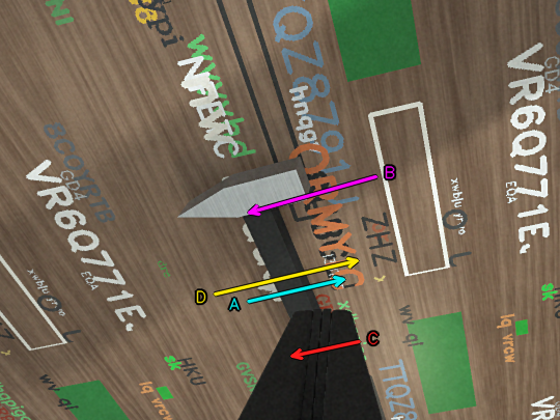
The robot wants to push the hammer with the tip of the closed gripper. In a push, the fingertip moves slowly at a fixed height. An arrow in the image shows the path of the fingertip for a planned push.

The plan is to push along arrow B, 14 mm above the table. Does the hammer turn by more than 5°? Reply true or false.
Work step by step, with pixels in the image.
The push goes from (375, 176) to (249, 212).
In the image, it goes mostly left.
The center of mass is at (260, 204).
The push's line passes through the center of mass.
Pushing left, through the center of mass, slides it with almost no turn.
Answer: false
